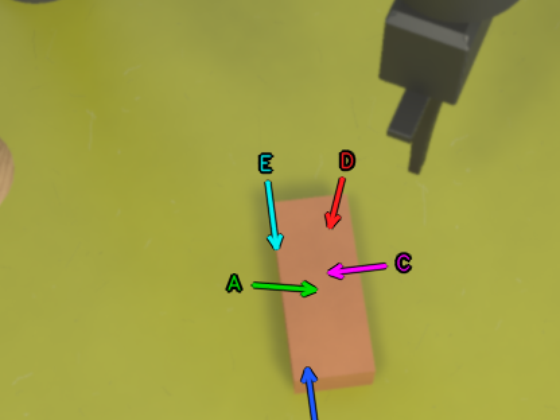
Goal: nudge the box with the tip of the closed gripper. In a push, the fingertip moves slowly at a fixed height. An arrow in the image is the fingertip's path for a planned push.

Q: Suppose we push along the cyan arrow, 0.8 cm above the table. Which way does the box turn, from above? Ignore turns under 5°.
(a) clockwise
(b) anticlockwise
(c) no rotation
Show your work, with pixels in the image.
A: The push goes from (267, 182) to (276, 247).
In the image, it goes mostly down.
The center of mass is at (320, 292).
The push's line passes left of the center of mass.
Pushing down, left of the center of mass, turns it counterclockwise.
Answer: b
